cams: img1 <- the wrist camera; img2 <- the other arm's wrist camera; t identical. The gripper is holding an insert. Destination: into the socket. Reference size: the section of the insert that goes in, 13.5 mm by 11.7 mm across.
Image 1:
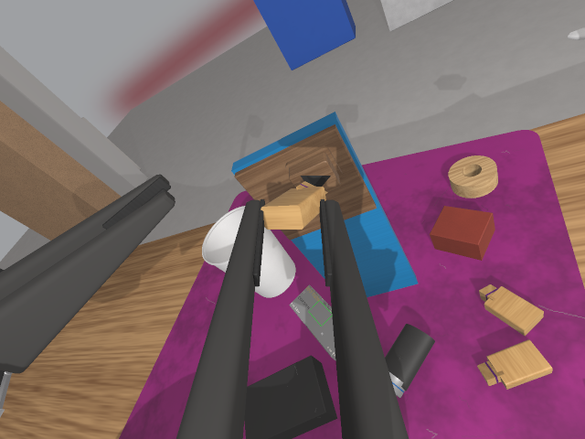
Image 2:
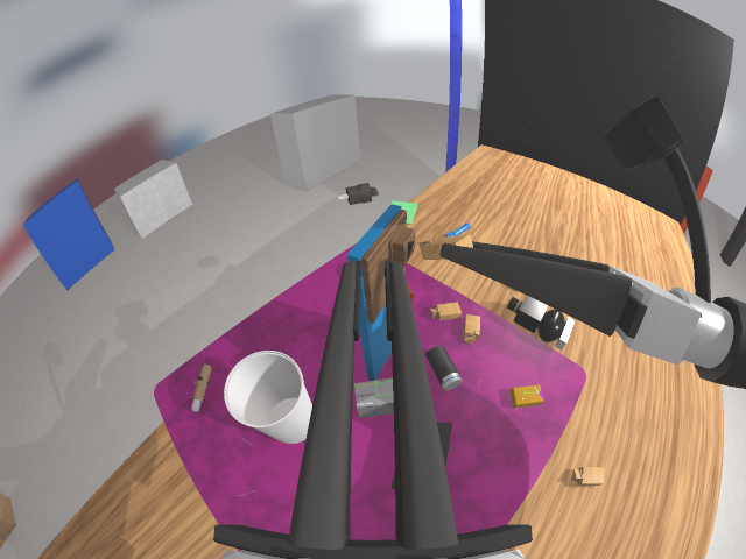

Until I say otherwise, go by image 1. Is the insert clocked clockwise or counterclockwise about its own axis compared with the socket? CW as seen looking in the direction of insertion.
Clockwise
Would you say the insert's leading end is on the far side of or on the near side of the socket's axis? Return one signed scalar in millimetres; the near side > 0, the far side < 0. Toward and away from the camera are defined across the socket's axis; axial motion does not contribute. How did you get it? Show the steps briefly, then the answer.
Image 1: tip at (314, 193), socket at (315, 182)
Image 2: tip at (424, 249), socket at (410, 247)
Let g be the gap along the axis, d the offset away from image 1's camera, and s the offset to the right in image 1
s ≈ -0.8 mm
In image 1 it looks 5.3 mm out along the axis: 0.63 g + 0.78 d = 5.3
In image 2 it looks 10.2 mm out along the axis: 0.96 g + 0.08 d + 0.26 s = 10.2
Solving: g = 11.0 mm, d = -2.1 mm
Final answer: 2.1
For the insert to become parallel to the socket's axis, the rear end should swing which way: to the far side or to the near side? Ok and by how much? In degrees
25 deg to the far side
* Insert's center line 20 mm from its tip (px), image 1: (297, 205)
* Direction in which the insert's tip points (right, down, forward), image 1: [0.44, -0.36, 0.82]
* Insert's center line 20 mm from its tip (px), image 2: (445, 247)
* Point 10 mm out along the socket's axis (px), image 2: (422, 251)
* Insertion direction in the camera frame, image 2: [-0.89, -0.28, 0.36]
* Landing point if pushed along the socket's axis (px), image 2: (410, 245)
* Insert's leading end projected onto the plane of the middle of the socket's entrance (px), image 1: (313, 179)
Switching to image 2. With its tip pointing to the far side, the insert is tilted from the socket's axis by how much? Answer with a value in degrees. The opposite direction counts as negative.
31
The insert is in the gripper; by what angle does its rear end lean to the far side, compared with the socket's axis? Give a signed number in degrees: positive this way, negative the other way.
-31
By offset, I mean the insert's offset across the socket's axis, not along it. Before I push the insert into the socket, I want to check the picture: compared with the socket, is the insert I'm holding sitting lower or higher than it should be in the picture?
higher
